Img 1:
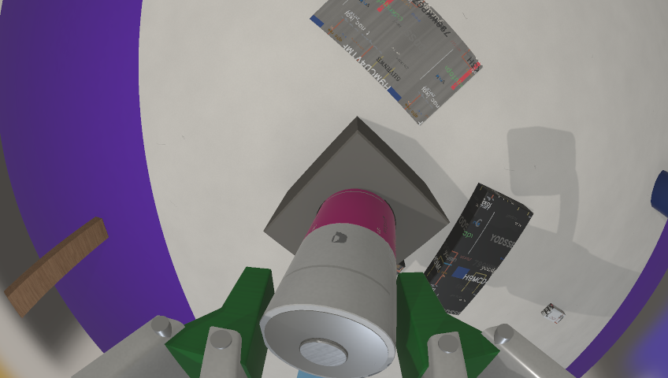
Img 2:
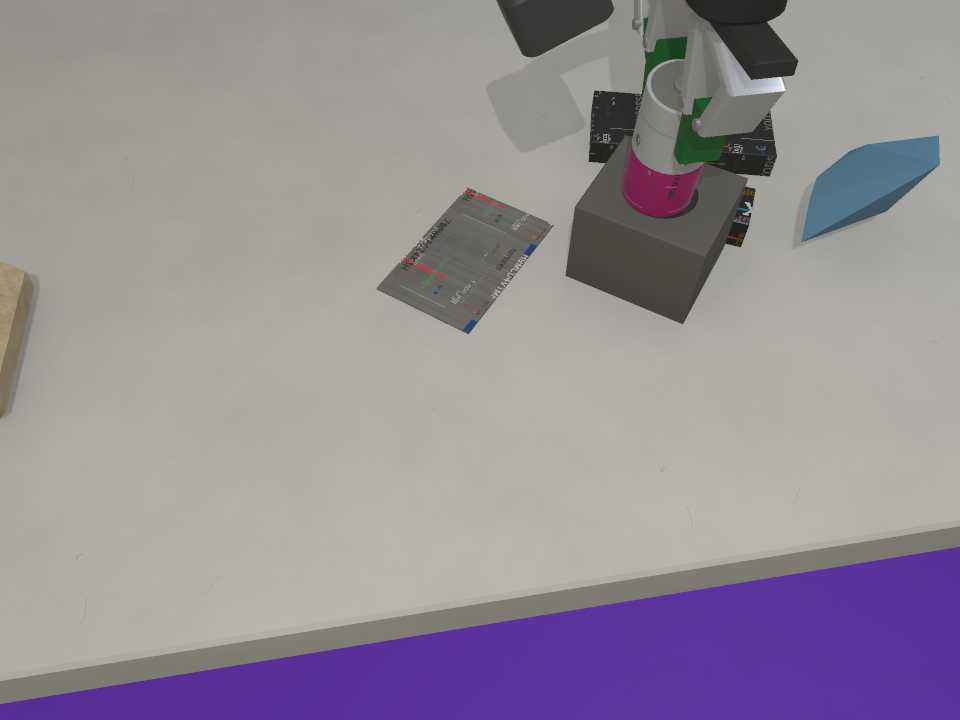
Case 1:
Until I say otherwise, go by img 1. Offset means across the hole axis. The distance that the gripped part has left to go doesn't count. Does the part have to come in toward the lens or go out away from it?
out
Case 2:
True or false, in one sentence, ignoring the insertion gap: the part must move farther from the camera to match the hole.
True, it must move farther from the camera.
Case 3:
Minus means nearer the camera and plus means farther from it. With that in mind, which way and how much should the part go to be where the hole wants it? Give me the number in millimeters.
+2.1 mm
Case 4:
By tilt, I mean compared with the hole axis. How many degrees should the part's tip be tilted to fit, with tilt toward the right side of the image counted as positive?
-6.1°
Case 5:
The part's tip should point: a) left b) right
a
